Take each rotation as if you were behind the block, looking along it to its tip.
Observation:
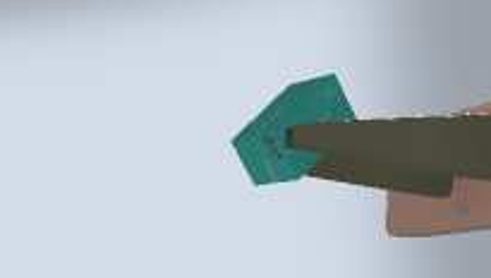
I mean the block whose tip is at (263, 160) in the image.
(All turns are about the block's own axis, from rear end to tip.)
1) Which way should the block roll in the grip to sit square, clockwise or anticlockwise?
clockwise
